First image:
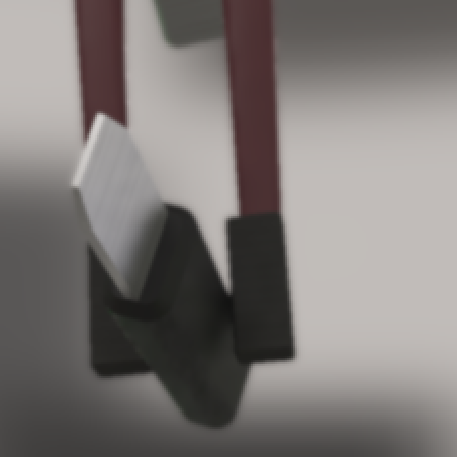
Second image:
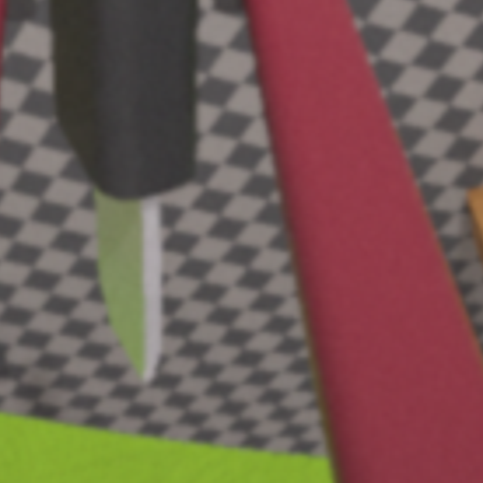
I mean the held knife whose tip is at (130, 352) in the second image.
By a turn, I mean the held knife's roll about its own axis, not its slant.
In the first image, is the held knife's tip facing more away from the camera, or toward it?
Toward
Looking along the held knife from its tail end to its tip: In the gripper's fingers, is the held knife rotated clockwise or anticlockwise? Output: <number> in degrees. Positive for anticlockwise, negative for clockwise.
21
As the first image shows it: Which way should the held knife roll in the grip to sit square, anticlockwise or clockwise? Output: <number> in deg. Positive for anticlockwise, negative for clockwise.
21
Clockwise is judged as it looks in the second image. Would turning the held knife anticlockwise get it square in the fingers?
No
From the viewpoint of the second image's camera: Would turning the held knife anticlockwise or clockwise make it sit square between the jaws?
Clockwise
